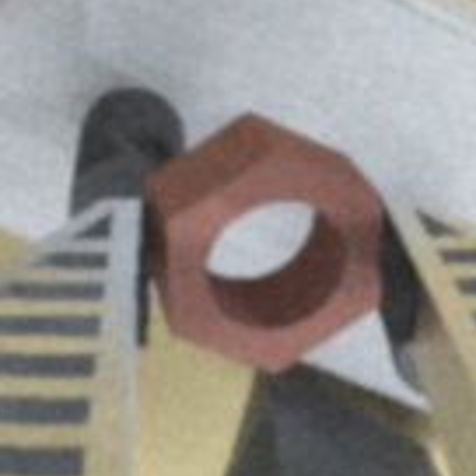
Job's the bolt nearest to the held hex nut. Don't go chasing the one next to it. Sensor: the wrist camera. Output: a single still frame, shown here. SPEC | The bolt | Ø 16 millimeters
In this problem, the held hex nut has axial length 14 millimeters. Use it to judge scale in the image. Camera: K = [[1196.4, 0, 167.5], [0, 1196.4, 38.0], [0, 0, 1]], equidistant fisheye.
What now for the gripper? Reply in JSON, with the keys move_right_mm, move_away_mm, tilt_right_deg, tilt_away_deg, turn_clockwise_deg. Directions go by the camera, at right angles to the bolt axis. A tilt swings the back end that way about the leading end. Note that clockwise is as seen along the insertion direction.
{"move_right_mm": -15.5, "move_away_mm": 0.6, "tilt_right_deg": -10, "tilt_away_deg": 0, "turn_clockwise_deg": 0}
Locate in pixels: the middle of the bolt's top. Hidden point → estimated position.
[127, 214]
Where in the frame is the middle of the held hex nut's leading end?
[249, 218]
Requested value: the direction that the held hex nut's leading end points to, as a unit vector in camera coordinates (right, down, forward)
[-0.18, -0.29, 0.94]
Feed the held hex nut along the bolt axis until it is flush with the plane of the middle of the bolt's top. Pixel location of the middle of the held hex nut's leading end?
[247, 205]
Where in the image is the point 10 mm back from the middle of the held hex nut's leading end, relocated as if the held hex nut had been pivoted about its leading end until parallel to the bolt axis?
[254, 255]
